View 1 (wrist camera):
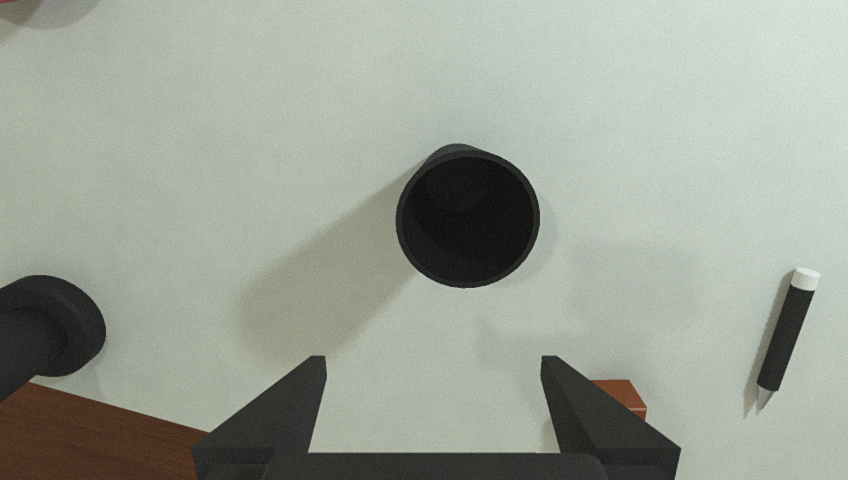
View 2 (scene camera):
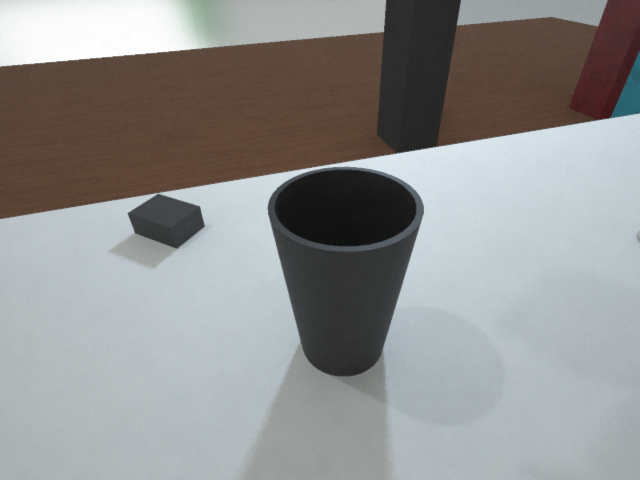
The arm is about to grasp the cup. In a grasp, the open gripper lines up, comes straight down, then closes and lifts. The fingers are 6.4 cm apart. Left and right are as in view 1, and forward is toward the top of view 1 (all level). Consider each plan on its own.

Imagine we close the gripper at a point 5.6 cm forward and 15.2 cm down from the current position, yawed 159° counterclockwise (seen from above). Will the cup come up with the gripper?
No.

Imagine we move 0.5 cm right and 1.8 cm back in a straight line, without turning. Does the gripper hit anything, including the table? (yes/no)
no

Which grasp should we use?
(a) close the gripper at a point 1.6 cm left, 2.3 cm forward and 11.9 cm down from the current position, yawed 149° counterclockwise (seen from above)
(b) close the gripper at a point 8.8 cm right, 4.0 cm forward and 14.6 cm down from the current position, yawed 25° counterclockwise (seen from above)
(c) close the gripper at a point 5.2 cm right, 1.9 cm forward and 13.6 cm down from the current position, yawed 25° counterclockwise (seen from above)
(c)
